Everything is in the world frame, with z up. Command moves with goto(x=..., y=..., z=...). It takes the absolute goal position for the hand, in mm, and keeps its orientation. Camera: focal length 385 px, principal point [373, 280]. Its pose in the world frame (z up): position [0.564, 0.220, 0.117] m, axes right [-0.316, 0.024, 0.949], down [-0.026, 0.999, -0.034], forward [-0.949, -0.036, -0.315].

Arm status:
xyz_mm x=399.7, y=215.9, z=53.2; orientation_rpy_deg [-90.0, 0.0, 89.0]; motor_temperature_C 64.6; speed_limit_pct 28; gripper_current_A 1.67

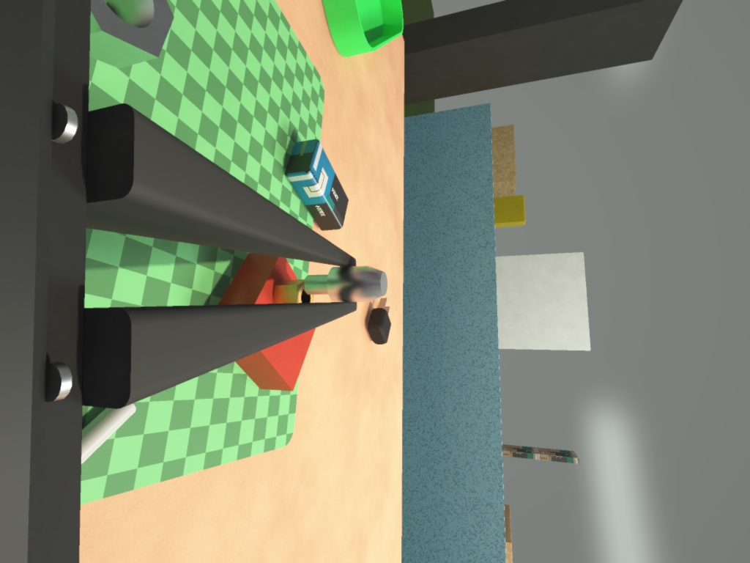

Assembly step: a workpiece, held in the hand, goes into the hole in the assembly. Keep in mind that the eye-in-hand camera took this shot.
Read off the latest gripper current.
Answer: 1.67 A

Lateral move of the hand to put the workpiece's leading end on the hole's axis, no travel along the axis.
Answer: goto(x=396.3, y=221.9, z=53.2)

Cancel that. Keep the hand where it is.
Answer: goto(x=399.7, y=215.9, z=53.2)
